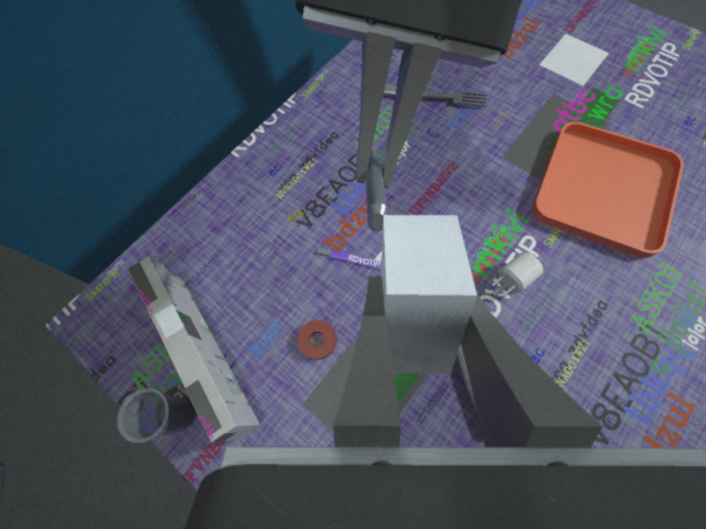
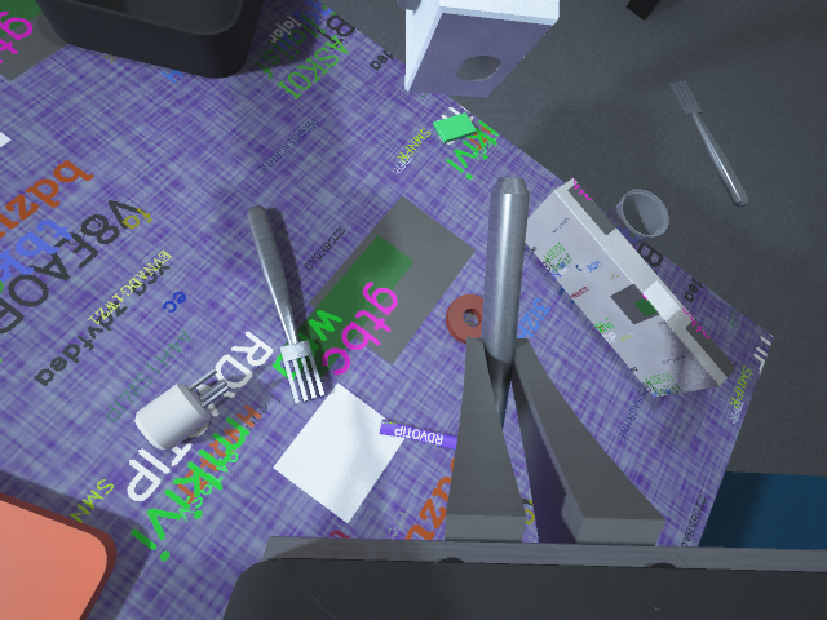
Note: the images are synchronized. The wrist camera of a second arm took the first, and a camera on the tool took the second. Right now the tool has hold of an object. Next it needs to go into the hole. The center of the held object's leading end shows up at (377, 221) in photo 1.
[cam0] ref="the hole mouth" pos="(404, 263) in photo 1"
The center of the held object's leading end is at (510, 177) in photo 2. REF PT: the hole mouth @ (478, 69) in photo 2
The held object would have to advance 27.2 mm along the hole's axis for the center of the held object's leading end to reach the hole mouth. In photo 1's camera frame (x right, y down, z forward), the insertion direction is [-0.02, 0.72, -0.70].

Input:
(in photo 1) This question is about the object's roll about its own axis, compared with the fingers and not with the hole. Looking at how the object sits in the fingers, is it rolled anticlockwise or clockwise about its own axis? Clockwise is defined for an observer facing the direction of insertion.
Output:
clockwise
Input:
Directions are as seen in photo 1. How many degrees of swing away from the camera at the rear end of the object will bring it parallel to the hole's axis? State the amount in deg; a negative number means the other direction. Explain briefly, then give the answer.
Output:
Leading end at (377, 221)
50 mm back along its center line: (373, 179)
If it were straight, that would be at (376, 162)
The difference has a component of 15.7 px further from the camera
At about 1.57 px/mm, that's 15.7 / 1.57 = 10.0 mm
Its rear end leans asin(10.0 / 50) = 12° that way, so its leading end points nearer to the camera
So: -12
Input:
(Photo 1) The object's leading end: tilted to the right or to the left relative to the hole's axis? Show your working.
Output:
Leading end at (377, 221)
50 mm back along its center line: (373, 179)
If it were straight, that would be at (376, 162)
The difference has a component of 4.1 px to the left
At about 1.82 px/mm, that's 4.1 / 1.82 = 2.3 mm
Its rear end leans asin(2.3 / 50) = 3° that way, so its leading end points to the right
So: right
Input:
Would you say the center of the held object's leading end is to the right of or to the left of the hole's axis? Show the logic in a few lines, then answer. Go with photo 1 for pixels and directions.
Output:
Leading end at (377, 221), hole at (404, 263)
Gap along the axis ≈ 27.2 mm
Pushed straight in, it lands at (378, 265)
Its miss has a component of 25.9 px to the left
Scale that way ≈ 2.49 px/mm
Offset = 25.9 / 2.49 = 10.4 mm
So: left
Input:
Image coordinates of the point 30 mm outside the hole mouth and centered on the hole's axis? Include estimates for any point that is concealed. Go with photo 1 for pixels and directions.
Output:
(400, 216)
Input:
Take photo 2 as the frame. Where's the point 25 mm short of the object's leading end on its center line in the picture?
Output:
(503, 266)
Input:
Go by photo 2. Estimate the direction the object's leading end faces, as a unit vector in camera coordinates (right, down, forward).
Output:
[0.02, -0.95, -0.30]
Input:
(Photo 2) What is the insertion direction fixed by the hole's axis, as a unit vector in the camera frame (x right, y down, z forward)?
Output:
[0.01, -1.00, -0.10]
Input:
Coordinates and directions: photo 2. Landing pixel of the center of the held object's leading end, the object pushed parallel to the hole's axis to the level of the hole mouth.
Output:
(513, 74)
